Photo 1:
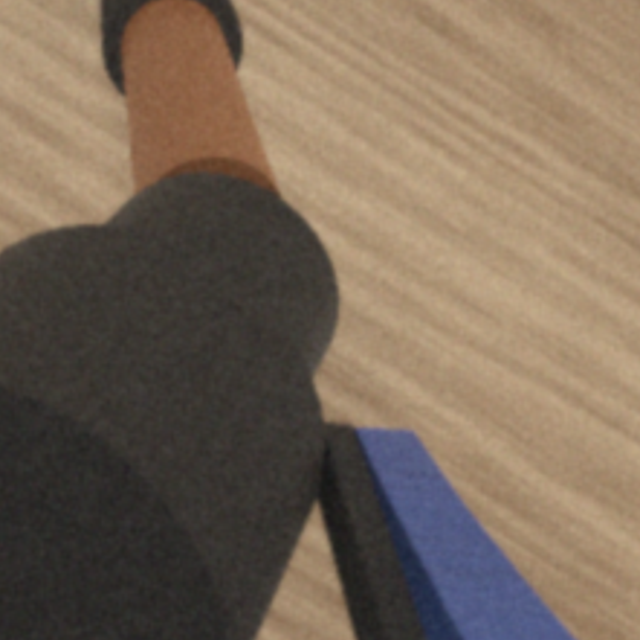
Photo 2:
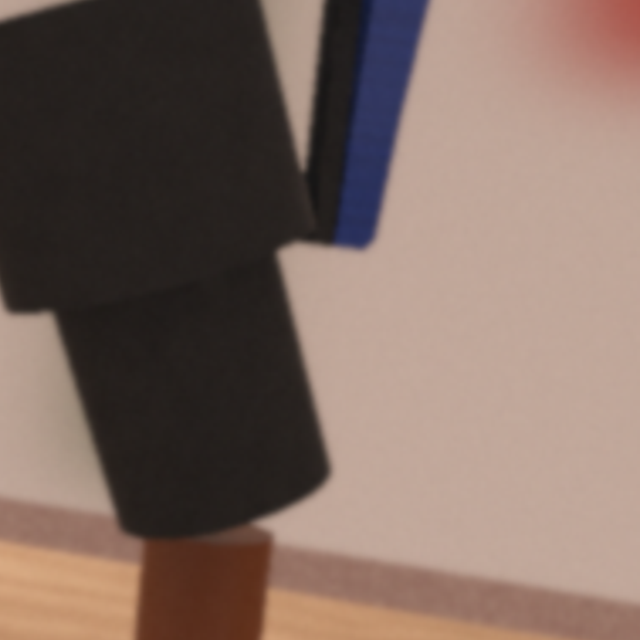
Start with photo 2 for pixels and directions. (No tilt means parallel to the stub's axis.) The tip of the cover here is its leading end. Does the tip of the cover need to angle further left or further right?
Further left
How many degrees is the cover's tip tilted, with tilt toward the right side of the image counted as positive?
21°
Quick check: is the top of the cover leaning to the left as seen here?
Yes.
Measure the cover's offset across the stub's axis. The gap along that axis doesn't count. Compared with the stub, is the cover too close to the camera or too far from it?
Too close
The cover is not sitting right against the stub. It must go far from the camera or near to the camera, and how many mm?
Far from the camera, by 4.3 mm.
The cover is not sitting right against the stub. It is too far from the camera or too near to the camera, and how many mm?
Too near to the camera, by 4.3 mm.
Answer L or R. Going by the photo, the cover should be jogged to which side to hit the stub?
L
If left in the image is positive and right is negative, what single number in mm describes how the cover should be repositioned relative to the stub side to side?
+1.4 mm
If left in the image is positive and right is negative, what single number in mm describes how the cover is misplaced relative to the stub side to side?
-1.4 mm
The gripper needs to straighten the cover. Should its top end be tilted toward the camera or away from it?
away
